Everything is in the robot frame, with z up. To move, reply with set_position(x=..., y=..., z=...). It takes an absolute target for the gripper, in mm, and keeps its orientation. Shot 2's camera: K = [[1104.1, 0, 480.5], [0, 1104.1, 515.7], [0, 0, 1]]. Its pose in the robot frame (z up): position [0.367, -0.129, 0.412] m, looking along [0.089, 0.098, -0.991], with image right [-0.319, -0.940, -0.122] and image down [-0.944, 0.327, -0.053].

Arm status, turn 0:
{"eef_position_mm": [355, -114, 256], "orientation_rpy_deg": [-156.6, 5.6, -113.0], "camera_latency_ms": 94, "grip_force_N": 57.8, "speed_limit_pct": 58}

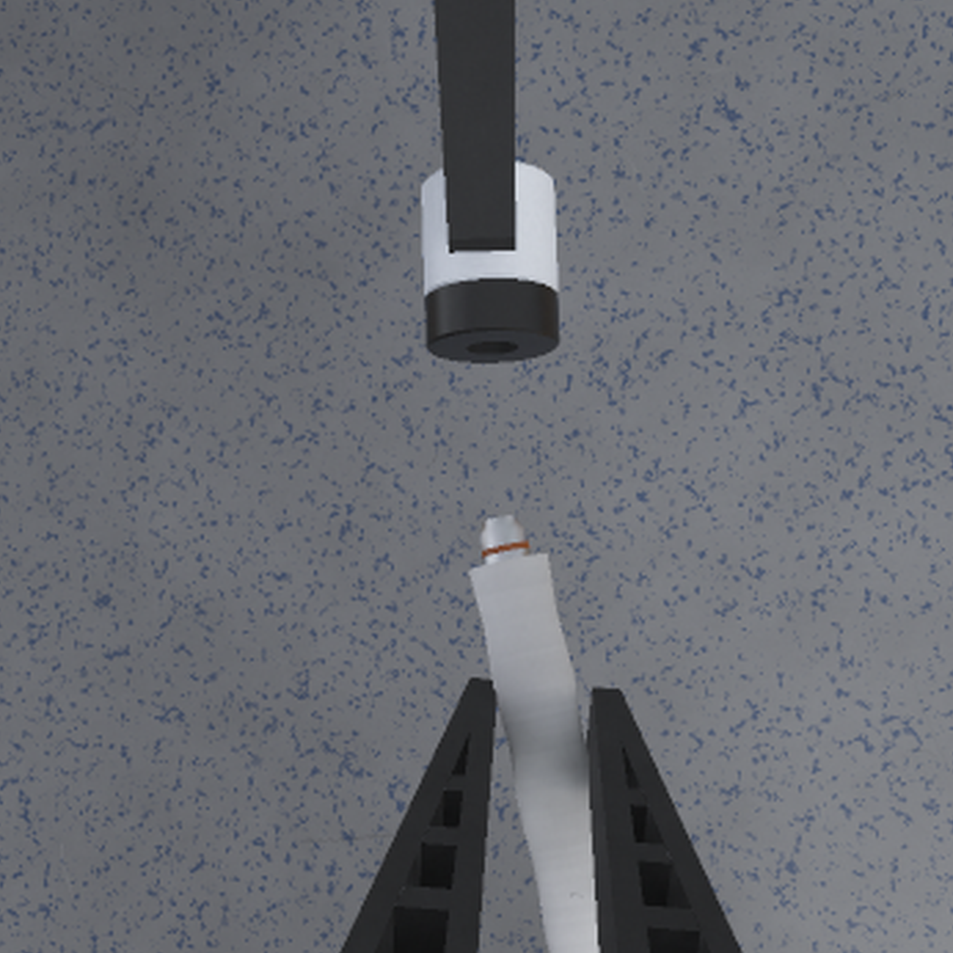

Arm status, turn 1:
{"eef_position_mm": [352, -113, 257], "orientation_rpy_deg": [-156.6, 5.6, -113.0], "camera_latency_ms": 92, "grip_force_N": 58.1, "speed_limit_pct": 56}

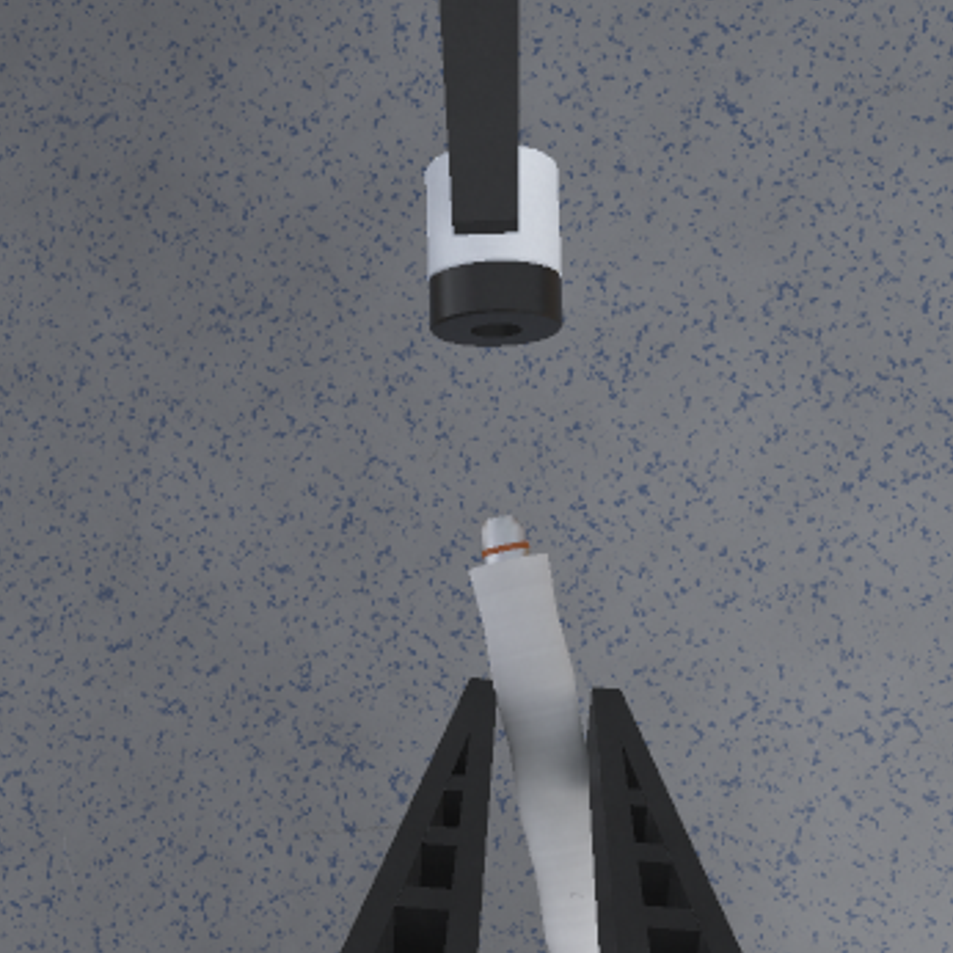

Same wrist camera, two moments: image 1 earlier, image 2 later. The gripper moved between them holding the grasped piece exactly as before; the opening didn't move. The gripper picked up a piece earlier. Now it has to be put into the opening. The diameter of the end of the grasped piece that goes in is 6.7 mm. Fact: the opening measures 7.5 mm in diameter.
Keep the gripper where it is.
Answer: set_position(x=352, y=-113, z=257)
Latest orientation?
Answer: [-156.6, 5.6, -113.0]
